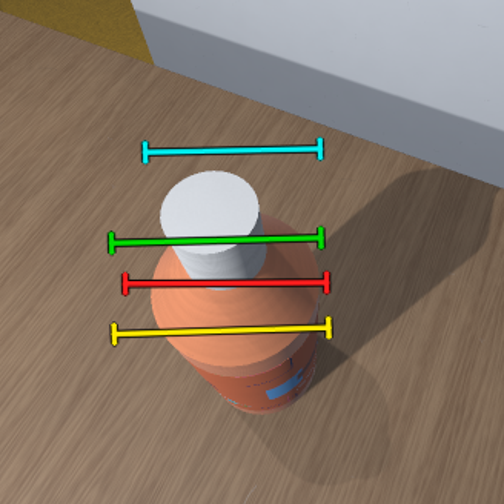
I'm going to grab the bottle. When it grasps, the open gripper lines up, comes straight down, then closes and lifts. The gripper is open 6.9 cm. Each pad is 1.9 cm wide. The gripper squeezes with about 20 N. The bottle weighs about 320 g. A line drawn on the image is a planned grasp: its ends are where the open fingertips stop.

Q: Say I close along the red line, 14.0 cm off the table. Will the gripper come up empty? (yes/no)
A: no
